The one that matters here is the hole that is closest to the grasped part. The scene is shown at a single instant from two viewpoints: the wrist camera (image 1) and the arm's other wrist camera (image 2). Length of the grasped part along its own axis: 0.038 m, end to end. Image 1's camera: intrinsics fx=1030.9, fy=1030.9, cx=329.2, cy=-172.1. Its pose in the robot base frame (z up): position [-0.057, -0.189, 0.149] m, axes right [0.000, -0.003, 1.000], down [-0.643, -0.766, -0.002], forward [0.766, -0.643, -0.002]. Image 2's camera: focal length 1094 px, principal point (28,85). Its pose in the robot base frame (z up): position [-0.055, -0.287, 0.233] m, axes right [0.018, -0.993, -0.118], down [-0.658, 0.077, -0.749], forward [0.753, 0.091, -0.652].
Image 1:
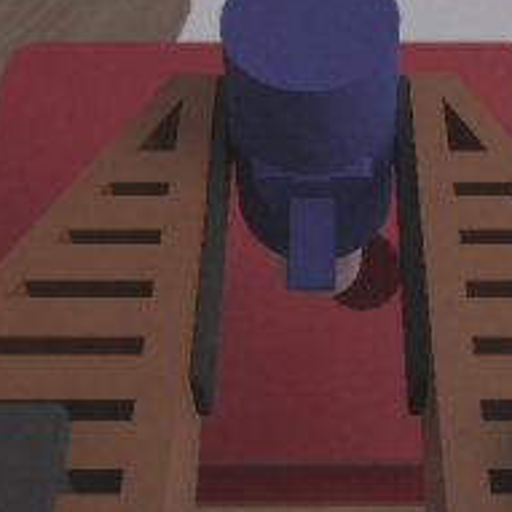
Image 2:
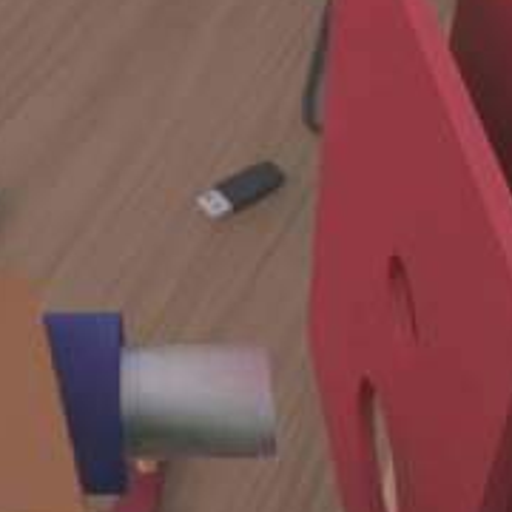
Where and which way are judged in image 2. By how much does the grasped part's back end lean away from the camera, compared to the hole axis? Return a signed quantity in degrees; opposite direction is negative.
2
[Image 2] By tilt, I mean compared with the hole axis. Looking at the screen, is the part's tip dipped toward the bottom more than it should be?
Yes
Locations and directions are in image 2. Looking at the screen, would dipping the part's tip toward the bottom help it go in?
No
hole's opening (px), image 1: (361,269)
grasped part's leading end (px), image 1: (317,258)
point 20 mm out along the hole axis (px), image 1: (364,177)
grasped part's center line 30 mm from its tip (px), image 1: (311,79)
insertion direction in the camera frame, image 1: [0.00, 0.77, 0.64]
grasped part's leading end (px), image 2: (270,399)
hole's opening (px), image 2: (401,311)
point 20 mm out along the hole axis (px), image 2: (168,324)
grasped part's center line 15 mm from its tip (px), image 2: (99,401)
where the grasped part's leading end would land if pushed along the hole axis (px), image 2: (408,392)
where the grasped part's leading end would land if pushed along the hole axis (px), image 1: (318,308)
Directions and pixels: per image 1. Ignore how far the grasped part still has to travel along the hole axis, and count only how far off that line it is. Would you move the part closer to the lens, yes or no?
No
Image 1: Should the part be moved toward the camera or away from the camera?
away from the camera
